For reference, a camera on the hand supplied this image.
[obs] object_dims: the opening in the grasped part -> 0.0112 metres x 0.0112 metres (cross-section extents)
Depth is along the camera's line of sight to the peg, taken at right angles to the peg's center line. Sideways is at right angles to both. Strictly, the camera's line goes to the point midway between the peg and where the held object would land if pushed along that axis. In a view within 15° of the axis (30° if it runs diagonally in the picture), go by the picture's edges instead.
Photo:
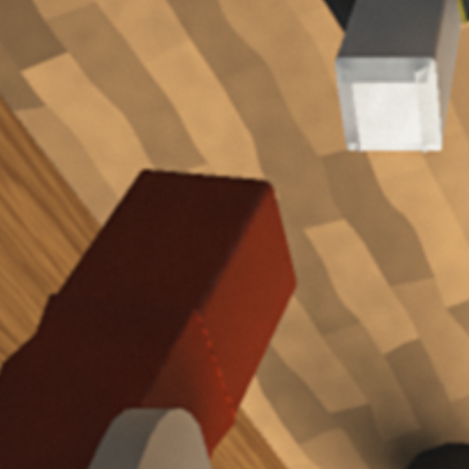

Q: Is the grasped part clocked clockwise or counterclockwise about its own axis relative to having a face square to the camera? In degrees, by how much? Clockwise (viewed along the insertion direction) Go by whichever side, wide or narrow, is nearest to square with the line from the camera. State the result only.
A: Counterclockwise, 35 degrees
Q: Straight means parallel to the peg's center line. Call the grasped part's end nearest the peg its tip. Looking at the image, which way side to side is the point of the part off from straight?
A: Right
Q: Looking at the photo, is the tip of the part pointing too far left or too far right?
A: It's pointing too far right.
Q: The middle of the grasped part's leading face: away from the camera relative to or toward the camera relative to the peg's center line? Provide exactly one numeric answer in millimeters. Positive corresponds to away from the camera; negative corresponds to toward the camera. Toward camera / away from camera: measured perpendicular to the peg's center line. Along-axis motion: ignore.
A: +20.1
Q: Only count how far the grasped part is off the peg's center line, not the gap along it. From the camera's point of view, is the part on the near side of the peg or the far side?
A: The far side.
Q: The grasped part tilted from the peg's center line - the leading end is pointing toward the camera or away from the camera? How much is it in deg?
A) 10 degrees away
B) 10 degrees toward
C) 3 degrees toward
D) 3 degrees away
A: B
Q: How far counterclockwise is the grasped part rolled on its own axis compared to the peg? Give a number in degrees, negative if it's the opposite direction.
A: 0
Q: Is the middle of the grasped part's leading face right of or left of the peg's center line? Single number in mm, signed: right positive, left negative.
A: -12.4
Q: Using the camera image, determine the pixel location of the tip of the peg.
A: (387, 113)
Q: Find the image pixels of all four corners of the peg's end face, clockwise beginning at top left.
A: (339, 73), (425, 73), (432, 152), (351, 152)
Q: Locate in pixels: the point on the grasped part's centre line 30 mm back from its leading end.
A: (110, 425)
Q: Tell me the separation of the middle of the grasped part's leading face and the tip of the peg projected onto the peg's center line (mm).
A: 2.0 mm
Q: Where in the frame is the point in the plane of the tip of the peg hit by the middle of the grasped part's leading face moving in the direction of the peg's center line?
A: (226, 220)
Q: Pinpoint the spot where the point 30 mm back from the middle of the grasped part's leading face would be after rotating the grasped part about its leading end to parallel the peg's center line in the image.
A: (149, 402)
